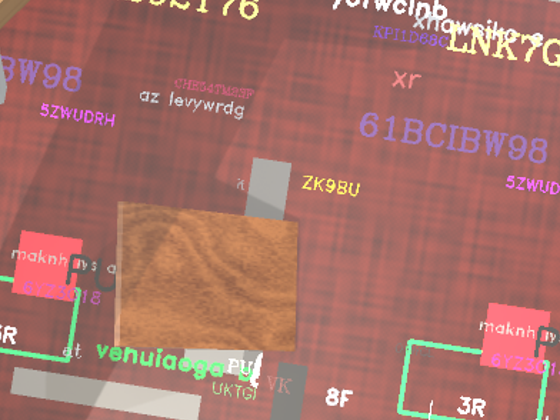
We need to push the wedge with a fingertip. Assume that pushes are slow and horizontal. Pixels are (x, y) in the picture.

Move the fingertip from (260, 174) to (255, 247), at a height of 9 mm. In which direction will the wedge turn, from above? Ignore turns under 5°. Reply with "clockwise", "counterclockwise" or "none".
clockwise
